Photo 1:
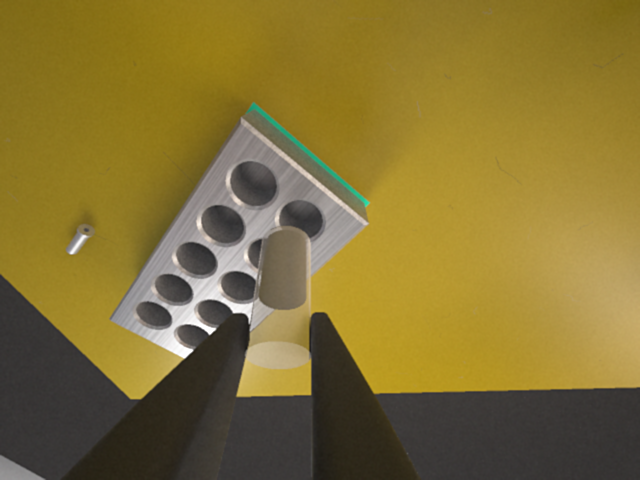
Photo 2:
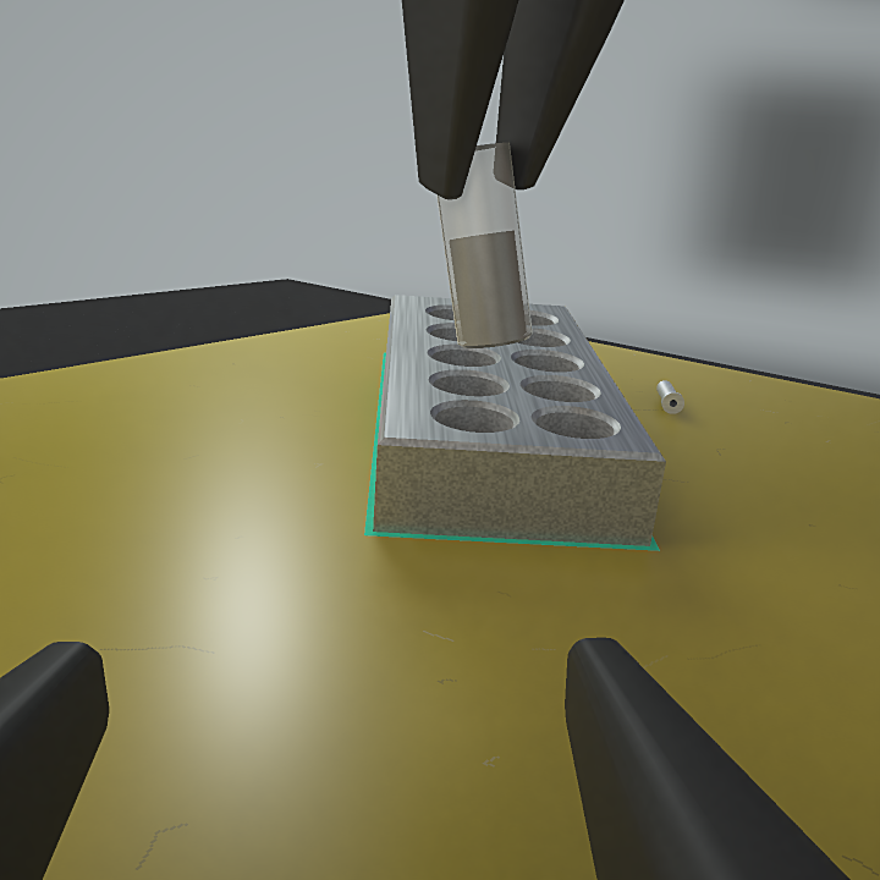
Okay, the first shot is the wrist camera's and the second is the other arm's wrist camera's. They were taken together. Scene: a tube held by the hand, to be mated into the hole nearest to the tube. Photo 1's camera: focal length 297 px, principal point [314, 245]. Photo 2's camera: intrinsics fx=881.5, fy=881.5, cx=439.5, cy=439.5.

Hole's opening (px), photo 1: [300, 222]
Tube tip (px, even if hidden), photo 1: [286, 241]
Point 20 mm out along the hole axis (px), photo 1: [296, 241]
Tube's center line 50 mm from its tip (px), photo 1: [279, 344]
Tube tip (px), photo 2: [495, 341]
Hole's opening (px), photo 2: [474, 415]
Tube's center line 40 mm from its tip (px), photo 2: [477, 201]
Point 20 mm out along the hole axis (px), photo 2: [481, 351]
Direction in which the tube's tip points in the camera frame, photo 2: [0.14, 0.96, 0.24]
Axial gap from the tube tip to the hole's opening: 23 mm
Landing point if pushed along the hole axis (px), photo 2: [488, 414]
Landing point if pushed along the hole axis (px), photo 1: [292, 219]
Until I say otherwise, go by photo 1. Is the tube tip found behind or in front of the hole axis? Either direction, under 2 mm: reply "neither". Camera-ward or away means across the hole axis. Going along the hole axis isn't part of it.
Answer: neither
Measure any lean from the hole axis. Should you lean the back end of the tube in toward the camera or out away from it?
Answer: toward
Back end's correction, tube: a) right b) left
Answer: b
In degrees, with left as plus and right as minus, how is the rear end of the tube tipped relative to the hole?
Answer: -7°
